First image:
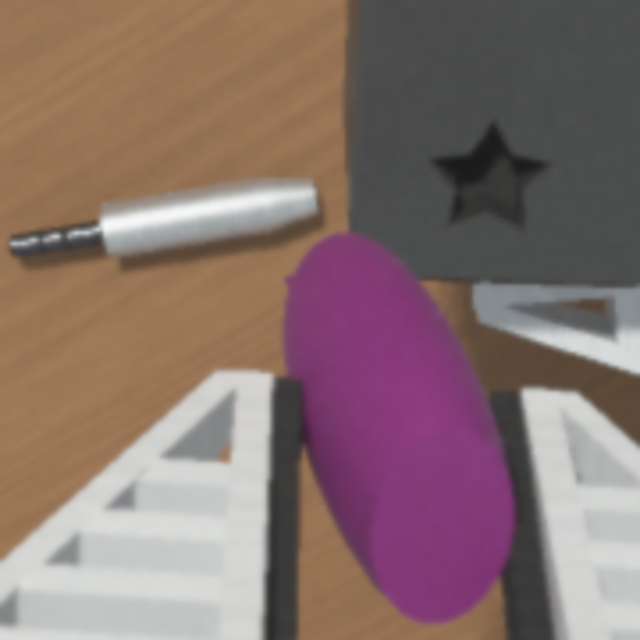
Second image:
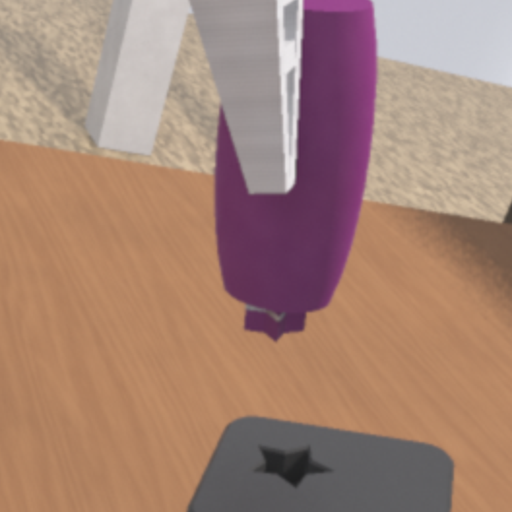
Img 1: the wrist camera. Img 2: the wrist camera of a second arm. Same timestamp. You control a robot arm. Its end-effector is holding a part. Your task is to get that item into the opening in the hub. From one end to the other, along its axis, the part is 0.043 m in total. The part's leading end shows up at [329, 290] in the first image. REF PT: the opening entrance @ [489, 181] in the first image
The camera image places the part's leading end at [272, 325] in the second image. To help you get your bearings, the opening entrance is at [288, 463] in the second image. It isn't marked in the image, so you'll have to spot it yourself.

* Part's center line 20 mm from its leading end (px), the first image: [374, 386]
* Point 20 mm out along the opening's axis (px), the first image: [509, 268]
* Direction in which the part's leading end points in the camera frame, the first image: [-0.10, -0.36, 0.93]
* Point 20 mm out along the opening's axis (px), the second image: [304, 318]
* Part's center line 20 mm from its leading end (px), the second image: [288, 188]
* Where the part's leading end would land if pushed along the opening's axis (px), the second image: [265, 408]
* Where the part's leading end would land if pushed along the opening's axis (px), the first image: [328, 235]
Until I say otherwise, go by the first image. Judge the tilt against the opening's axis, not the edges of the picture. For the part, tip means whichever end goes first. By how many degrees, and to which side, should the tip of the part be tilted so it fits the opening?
10° to the right
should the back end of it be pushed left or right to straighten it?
left
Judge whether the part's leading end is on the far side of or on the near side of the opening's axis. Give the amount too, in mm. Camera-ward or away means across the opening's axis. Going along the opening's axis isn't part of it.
3.3 mm to the far side
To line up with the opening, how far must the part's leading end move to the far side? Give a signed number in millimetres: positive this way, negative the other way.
-3.3
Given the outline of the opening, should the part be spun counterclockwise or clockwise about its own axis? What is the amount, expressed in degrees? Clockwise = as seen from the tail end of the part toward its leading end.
2° counterclockwise
